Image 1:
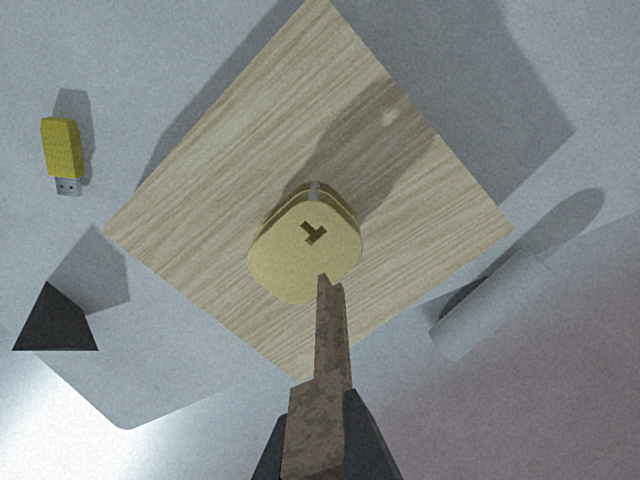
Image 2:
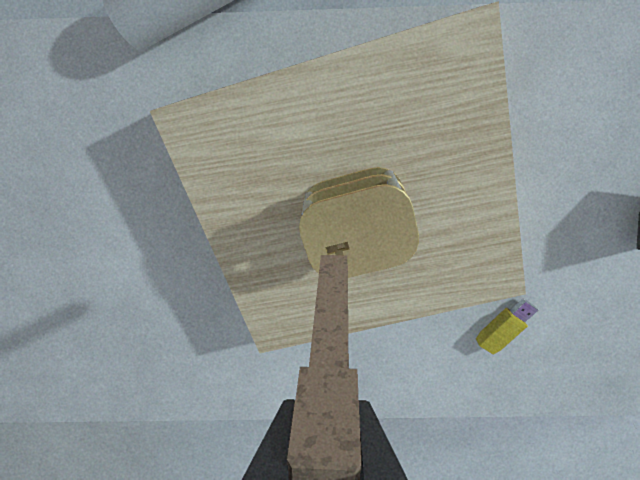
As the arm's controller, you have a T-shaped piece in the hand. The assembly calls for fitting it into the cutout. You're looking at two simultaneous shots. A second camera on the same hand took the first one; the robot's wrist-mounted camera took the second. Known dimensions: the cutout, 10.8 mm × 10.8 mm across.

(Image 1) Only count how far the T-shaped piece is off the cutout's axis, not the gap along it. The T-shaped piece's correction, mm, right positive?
-7.9 mm

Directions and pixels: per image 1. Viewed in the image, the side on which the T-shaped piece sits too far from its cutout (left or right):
Right

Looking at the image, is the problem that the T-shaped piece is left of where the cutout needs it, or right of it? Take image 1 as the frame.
It's right of it.

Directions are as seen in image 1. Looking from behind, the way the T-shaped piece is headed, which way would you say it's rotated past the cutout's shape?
Clockwise.

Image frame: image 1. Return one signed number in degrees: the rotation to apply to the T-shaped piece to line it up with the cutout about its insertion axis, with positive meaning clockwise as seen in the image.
-17

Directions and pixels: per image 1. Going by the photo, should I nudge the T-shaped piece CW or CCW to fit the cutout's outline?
Nudge it 17° CCW.

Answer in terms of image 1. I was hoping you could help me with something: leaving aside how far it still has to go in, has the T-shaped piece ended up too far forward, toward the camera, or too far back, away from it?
back

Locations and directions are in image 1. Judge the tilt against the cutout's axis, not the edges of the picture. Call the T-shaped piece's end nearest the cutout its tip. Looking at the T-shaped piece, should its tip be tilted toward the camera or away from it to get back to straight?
toward

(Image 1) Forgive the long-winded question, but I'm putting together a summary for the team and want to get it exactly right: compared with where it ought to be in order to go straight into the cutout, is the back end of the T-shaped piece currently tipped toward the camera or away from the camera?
Toward

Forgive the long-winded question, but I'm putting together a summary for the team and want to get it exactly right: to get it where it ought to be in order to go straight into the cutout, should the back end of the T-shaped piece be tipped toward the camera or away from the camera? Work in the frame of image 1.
Away
